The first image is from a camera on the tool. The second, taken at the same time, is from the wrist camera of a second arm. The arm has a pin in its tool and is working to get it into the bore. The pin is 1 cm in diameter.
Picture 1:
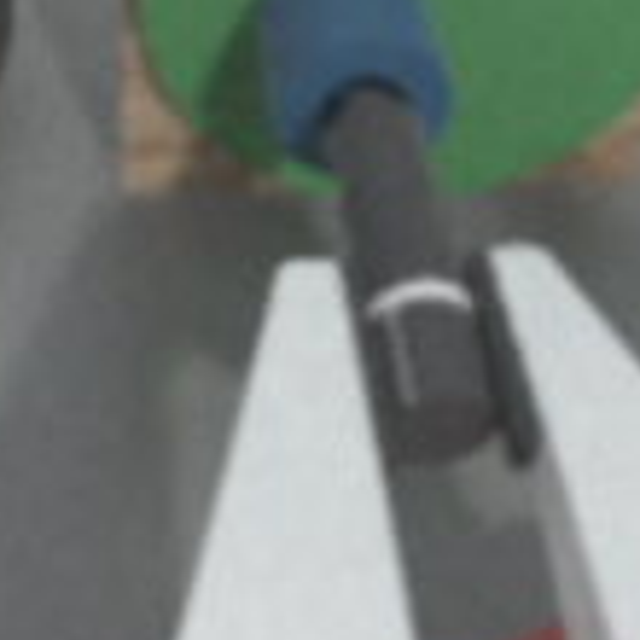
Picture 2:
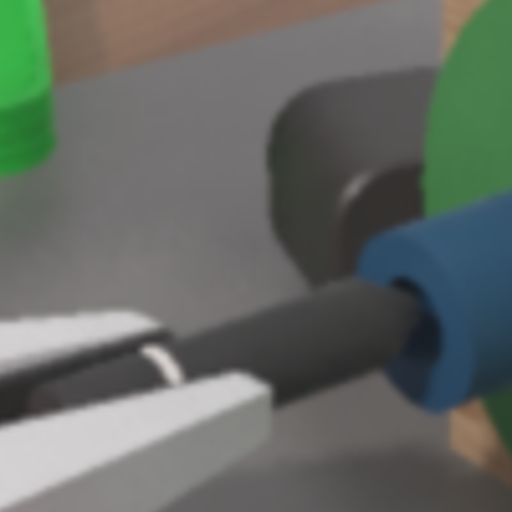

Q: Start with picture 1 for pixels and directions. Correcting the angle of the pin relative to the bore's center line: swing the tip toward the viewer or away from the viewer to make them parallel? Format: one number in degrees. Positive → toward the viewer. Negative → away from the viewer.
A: 0
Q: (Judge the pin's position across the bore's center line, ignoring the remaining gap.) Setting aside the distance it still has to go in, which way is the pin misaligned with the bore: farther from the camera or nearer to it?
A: Nearer
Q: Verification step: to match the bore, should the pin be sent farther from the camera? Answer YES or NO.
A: YES
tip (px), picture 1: (366, 99)
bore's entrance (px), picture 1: (363, 112)
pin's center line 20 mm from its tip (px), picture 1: (398, 234)
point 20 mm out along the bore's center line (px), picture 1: (394, 246)
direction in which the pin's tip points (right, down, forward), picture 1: [0.00, -0.66, 0.76]
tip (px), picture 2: (411, 307)
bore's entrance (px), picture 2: (412, 323)
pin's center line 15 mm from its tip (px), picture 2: (295, 349)
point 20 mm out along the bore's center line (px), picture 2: (257, 379)
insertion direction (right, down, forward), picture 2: [0.85, -0.23, 0.47]
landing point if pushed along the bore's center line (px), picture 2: (412, 307)
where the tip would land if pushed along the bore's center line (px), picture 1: (366, 98)
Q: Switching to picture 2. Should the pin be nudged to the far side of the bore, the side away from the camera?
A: Yes
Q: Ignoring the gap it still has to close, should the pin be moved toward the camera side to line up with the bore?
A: No
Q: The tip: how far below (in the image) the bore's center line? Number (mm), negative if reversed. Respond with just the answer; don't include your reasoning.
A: -1.5
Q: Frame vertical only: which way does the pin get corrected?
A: Toward the bottom
